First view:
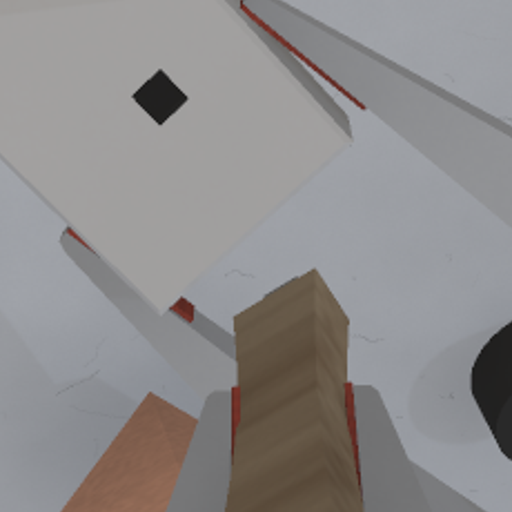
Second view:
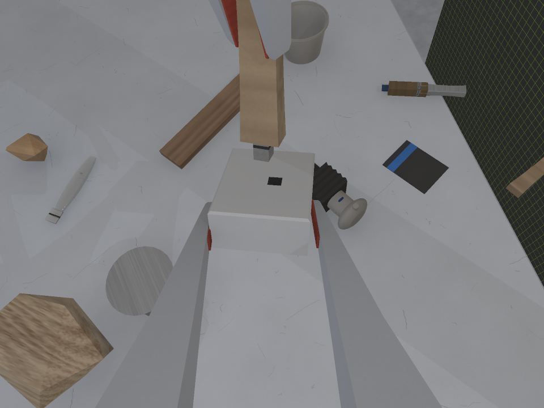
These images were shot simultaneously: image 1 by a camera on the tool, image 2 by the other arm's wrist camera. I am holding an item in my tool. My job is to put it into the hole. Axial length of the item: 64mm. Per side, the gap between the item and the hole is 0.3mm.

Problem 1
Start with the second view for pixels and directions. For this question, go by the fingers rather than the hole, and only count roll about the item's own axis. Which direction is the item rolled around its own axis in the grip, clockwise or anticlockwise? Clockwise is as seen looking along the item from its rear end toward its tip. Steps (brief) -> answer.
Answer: Across its tip, its midline runs from (256, 155) to (271, 158)
Square in the fingers, that would run from (258, 153) to (269, 160)
So it's rolled about 30° anticlockwise
Answer: anticlockwise
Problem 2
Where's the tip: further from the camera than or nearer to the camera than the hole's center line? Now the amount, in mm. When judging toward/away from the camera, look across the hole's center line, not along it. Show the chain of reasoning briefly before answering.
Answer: Tip at (263, 157), hole at (274, 181)
Gap along the axis ≈ 24.3 mm
Pushed straight in, it lands at (264, 224)
Its miss has a component of 42.7 px nearer to the camera
Scale that way ≈ 1.86 px/mm
Offset = 42.7 / 1.86 = 23.0 mm
Answer: 23.0 mm nearer
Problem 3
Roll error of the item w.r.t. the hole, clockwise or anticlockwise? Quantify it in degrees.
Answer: 10° clockwise
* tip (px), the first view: (290, 300)
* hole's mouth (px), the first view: (160, 97)
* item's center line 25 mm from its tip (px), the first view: (292, 385)
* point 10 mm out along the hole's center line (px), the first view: (154, 115)
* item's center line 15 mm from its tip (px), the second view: (262, 105)
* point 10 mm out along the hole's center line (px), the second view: (275, 157)
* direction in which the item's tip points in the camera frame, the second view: [0.01, 0.77, 0.63]
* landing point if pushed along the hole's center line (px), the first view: (288, 238)
